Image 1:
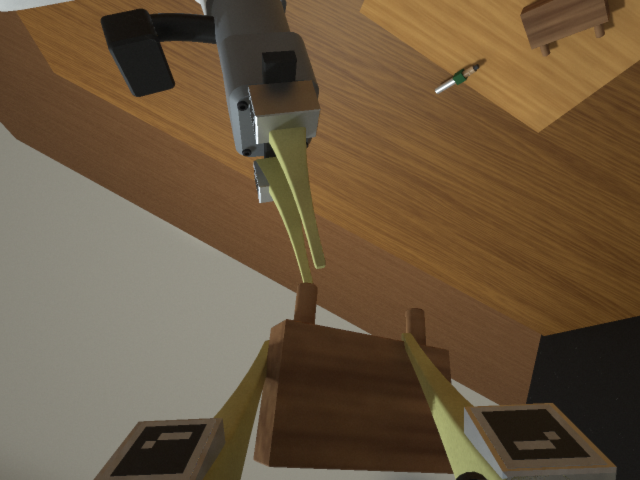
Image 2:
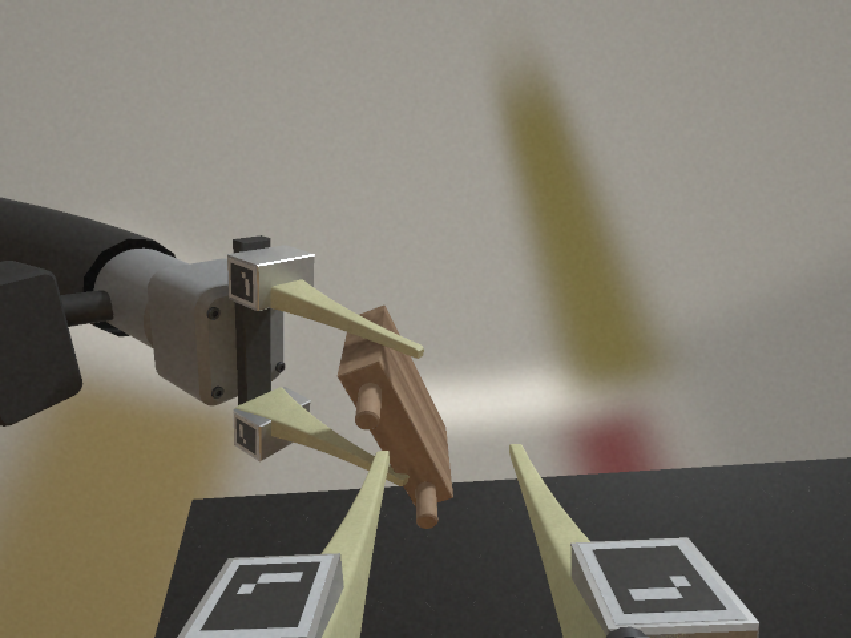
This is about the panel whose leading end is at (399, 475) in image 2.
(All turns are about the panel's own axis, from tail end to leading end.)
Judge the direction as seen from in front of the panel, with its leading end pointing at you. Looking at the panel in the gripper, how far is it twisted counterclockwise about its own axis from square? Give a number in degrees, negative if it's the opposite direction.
29
